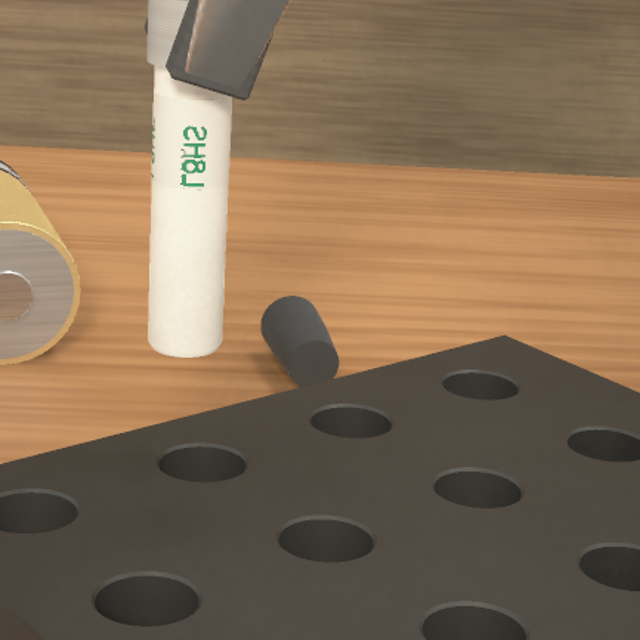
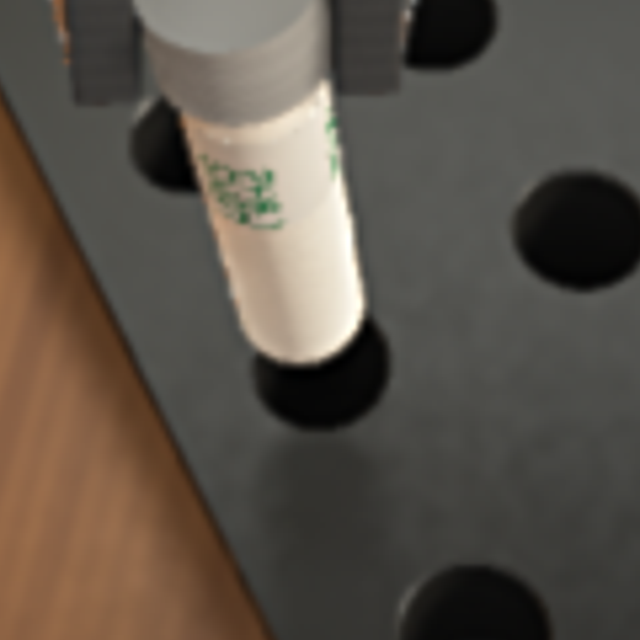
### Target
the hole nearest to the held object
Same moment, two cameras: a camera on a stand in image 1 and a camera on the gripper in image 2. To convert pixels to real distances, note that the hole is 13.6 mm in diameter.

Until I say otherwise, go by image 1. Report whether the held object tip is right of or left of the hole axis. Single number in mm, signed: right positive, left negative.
-3.3

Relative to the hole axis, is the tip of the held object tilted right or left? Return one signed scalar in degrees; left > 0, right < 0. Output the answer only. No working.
0
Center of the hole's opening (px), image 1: [202, 462]
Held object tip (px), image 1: [184, 345]
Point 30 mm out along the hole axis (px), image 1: [209, 279]
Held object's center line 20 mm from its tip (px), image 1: [188, 218]
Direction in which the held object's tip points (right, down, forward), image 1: [-0.07, 0.95, 0.32]
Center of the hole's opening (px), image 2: [320, 363]
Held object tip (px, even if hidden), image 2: [301, 308]
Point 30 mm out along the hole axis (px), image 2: [288, 221]
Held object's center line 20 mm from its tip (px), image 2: [277, 202]
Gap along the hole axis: 19.6 mm
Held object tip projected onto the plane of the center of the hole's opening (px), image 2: [320, 395]
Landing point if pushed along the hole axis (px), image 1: [180, 463]
